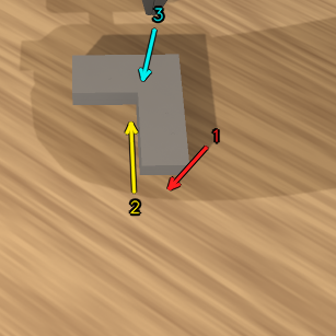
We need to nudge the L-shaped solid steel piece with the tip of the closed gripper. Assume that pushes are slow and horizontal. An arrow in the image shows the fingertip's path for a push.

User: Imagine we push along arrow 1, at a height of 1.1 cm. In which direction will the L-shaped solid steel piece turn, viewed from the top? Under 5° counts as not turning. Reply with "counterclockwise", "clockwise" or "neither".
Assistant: clockwise
